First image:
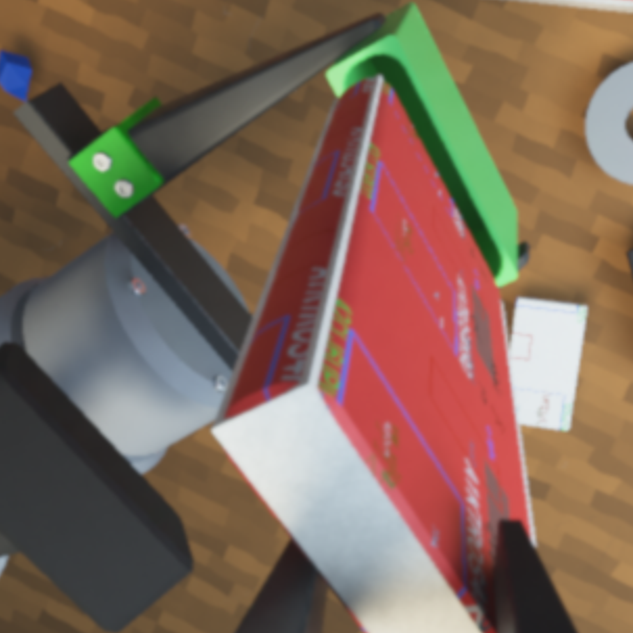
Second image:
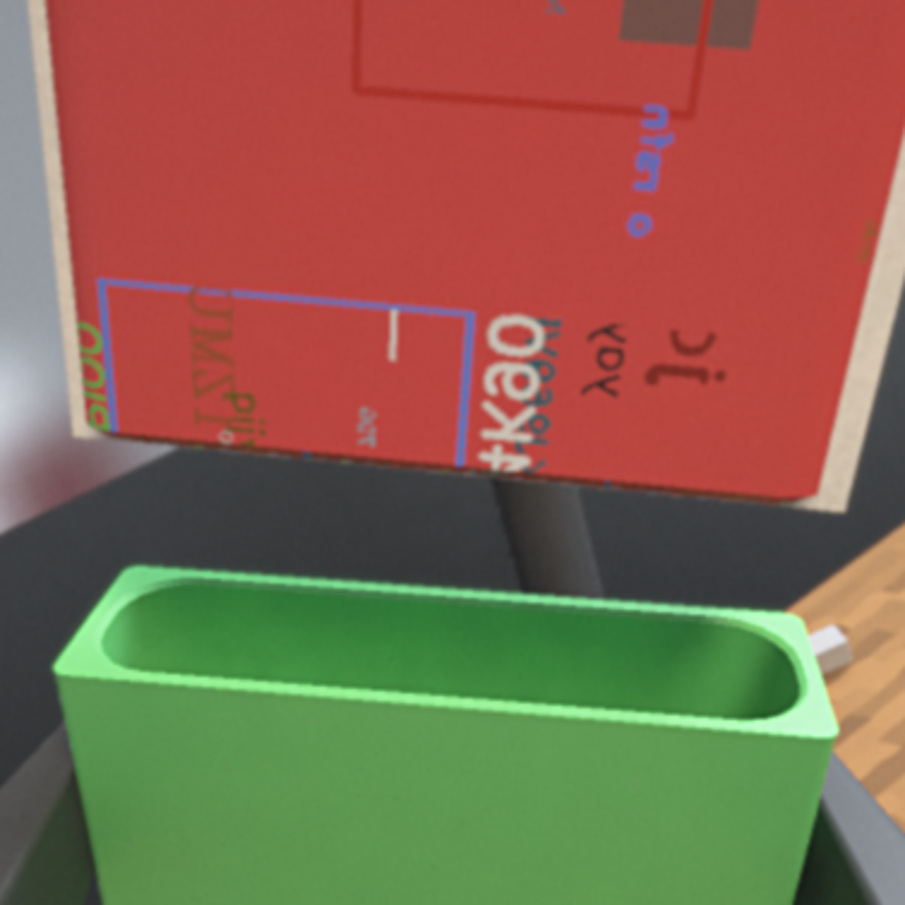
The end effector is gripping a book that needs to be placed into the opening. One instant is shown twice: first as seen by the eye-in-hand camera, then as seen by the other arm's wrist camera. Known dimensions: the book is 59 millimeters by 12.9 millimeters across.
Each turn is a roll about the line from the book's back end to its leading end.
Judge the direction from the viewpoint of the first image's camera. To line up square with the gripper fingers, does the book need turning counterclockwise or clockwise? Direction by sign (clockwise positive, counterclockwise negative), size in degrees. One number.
+30
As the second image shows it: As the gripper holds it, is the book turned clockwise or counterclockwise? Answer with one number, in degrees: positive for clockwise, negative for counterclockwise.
-30
